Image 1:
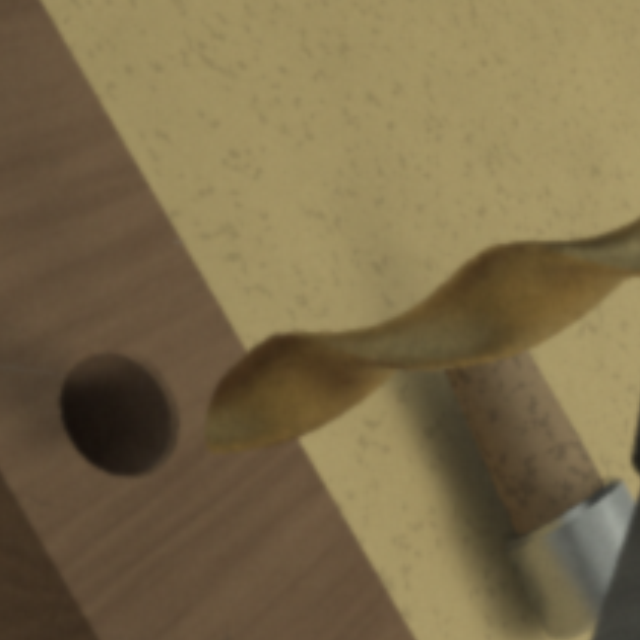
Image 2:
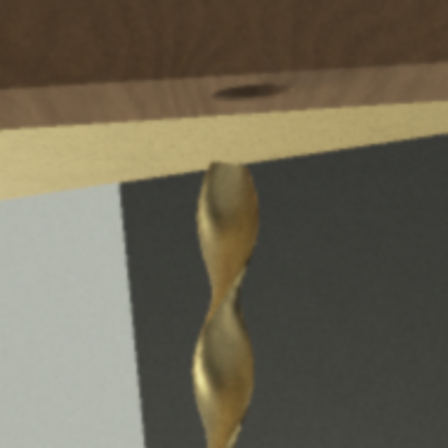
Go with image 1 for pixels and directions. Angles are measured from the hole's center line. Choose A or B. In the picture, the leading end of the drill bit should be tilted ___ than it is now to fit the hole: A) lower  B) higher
A
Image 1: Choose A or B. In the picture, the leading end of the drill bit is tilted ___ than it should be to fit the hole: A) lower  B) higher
B
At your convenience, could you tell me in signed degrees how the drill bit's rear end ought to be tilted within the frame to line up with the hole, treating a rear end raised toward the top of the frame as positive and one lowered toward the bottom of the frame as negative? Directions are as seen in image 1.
+7°
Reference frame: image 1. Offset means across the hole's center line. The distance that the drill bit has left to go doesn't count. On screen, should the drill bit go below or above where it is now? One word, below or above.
above
